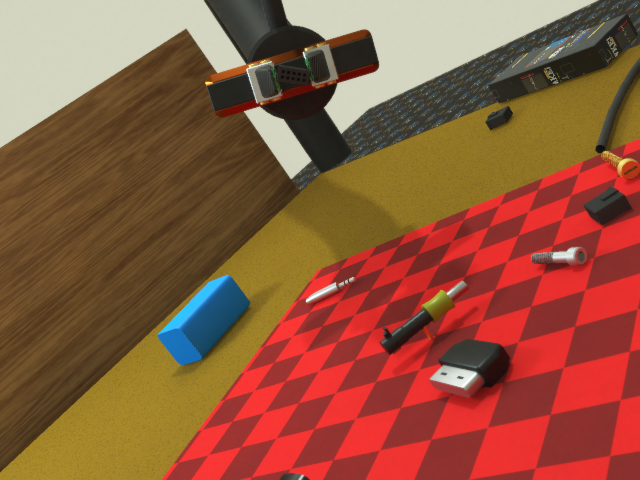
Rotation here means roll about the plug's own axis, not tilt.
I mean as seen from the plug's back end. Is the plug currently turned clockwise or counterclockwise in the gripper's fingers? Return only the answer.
counterclockwise
